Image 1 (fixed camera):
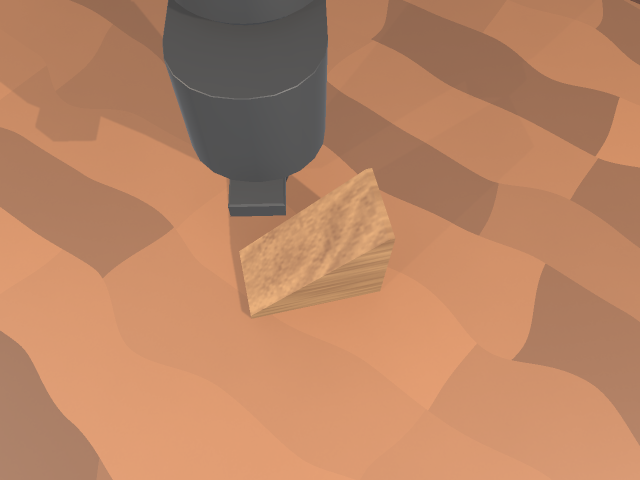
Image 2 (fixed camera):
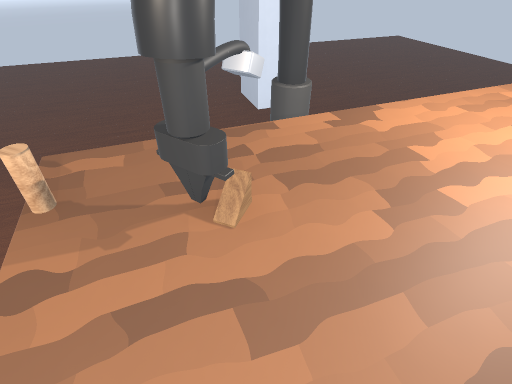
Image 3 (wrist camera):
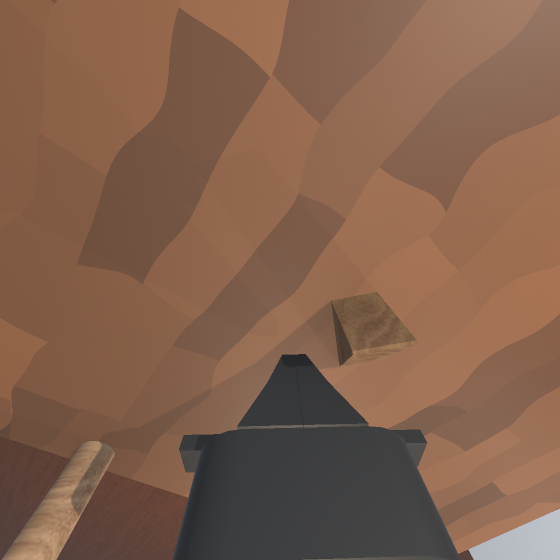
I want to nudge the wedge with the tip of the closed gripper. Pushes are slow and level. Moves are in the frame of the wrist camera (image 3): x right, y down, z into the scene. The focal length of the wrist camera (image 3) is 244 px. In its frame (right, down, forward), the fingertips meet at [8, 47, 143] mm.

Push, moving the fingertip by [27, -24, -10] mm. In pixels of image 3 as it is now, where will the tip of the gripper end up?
[344, 322]

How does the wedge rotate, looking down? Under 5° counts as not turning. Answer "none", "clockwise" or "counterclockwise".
clockwise

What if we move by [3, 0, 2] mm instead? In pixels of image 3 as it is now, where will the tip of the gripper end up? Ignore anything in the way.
[299, 358]

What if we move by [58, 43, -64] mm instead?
[484, 557]

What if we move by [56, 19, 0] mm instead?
[390, 392]
